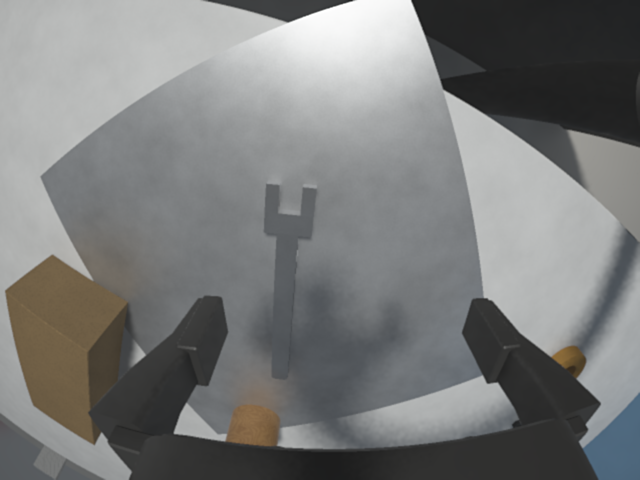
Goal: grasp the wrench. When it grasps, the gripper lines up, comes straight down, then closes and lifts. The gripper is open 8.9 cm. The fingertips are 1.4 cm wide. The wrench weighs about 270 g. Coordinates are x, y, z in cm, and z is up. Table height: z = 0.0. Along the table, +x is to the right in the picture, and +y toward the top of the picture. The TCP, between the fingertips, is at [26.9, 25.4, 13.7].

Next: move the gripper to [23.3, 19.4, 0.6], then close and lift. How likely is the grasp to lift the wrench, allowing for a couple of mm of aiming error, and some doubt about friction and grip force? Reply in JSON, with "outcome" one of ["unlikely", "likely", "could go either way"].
{"outcome": "likely"}
